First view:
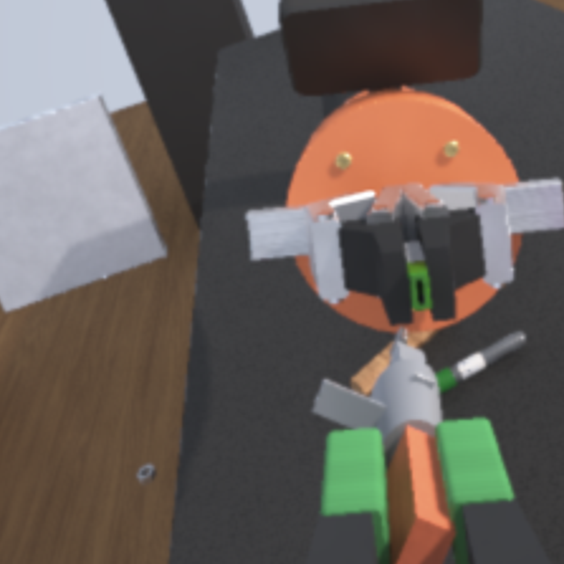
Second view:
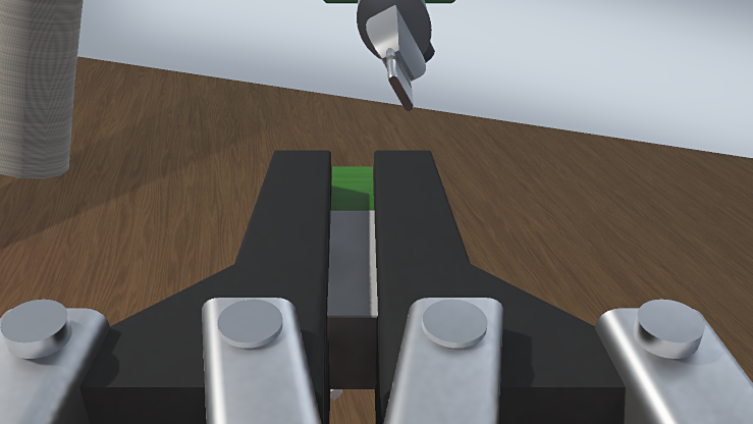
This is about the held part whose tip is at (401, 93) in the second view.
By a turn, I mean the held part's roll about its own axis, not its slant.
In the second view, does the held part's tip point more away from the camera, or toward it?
toward
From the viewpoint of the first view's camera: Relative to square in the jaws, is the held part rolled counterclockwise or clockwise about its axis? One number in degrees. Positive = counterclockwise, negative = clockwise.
-29
